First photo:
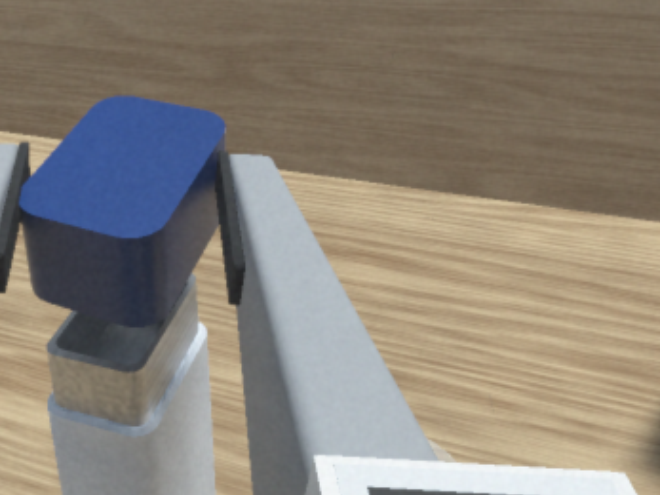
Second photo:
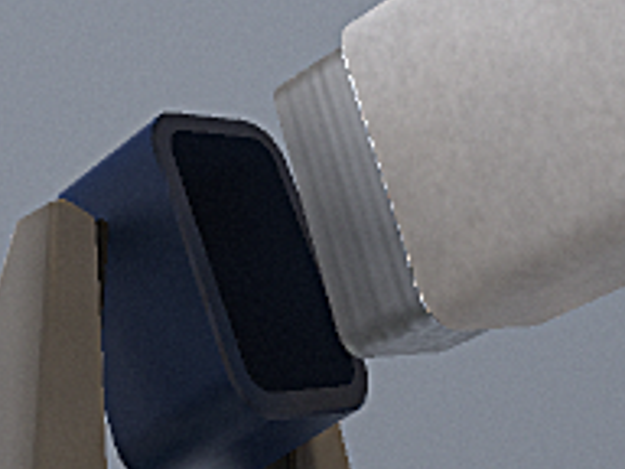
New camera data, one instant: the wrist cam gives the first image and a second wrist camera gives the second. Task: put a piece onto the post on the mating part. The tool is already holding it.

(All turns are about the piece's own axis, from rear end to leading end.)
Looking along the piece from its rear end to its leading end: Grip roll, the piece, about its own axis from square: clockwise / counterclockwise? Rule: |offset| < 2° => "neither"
Clockwise
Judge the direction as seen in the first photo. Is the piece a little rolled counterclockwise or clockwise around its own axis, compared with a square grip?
Clockwise
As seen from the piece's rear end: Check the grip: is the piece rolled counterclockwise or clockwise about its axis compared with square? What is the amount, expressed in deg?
23.3° clockwise
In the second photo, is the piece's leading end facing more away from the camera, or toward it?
Toward
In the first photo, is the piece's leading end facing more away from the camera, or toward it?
Away
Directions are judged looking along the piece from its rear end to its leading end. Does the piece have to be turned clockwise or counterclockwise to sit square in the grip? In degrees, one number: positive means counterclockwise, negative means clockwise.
+23.3
